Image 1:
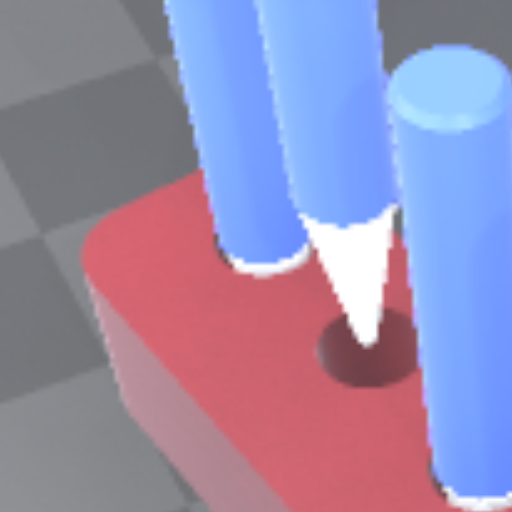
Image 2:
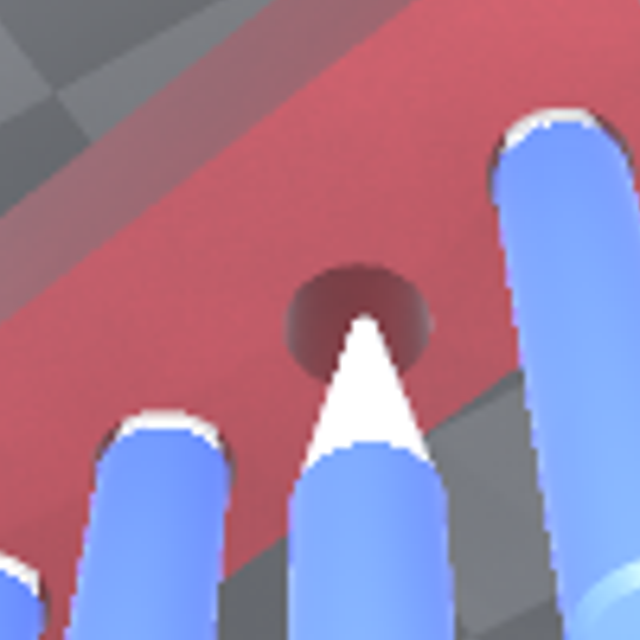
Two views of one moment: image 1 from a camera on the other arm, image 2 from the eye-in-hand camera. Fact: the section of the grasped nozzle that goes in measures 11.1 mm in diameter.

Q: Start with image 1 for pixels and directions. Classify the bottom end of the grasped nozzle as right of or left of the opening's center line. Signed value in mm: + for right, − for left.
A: -0.3
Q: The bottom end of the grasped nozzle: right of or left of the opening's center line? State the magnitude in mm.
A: 0.3 mm left
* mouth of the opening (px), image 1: (371, 347)
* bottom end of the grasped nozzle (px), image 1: (367, 337)
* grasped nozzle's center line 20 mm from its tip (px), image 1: (349, 218)
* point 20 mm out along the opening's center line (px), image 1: (354, 229)
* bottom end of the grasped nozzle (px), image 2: (364, 328)
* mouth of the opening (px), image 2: (357, 327)
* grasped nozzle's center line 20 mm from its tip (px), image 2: (367, 467)
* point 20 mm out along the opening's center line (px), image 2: (359, 465)
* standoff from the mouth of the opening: 1.0 mm
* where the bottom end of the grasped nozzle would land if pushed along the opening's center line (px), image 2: (364, 322)
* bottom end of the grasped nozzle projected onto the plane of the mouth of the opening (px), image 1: (368, 343)
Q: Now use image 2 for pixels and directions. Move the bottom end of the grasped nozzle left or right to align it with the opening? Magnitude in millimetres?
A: 0.6 mm left
